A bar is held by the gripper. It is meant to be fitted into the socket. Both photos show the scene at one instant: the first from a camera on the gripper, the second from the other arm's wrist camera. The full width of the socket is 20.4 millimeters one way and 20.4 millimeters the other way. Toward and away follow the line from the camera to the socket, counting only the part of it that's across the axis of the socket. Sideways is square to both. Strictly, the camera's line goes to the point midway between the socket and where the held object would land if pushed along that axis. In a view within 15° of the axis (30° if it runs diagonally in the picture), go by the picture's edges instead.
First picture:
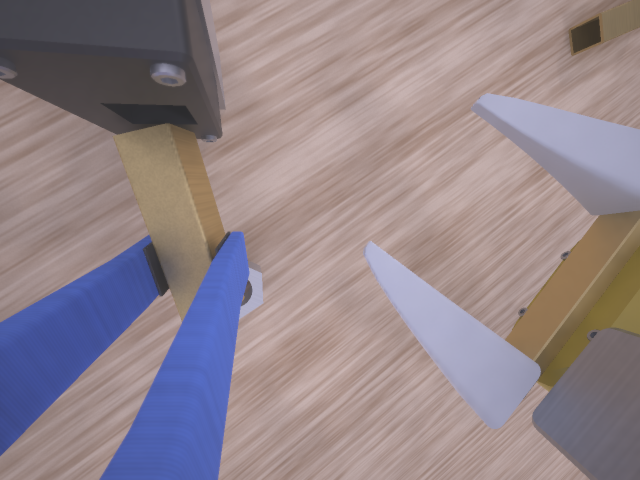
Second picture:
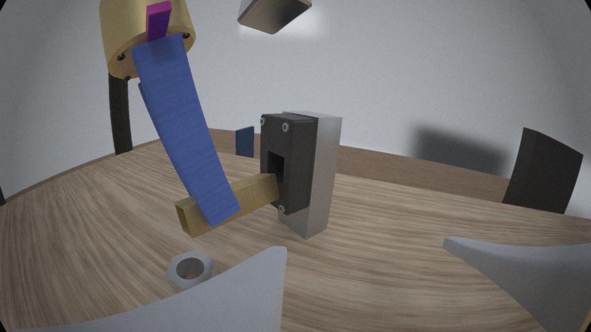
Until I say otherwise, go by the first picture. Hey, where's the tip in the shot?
(157, 134)
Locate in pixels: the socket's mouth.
(156, 115)
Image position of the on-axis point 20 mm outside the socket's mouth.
(167, 181)
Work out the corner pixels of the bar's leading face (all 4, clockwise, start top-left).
(110, 136), (167, 122), (196, 133), (148, 144)
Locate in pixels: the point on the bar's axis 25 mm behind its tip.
(179, 201)
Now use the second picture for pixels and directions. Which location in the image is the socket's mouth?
(275, 166)
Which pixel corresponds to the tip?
(268, 185)
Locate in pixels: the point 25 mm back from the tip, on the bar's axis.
(243, 195)
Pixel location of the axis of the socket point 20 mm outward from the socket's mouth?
(252, 172)
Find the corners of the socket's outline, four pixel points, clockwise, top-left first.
(267, 150), (284, 157), (283, 184), (267, 175)
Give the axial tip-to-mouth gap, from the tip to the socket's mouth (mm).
2.0 mm
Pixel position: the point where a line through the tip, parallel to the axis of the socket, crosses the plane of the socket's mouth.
(270, 185)
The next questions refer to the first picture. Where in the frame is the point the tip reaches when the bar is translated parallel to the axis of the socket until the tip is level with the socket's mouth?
(156, 128)
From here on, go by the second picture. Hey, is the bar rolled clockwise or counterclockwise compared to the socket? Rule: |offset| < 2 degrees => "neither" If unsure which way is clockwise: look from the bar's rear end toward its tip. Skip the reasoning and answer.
counterclockwise
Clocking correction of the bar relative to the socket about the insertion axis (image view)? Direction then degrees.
CW 15.8 deg
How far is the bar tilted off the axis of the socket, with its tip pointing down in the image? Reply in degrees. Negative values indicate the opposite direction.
-4.5
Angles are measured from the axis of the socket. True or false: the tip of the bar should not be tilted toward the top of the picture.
True
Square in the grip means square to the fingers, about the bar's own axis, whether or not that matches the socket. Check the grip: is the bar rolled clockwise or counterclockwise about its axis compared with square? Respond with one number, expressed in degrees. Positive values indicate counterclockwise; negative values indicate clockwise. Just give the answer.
-0.4
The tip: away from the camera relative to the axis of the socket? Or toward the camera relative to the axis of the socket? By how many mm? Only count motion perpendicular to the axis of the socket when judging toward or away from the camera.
away, 12.4 mm
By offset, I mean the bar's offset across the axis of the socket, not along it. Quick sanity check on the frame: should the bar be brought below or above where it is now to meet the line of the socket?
Above
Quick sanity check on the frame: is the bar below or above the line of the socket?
Below
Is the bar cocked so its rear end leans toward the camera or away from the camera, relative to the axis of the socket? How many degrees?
toward, 8.1 degrees
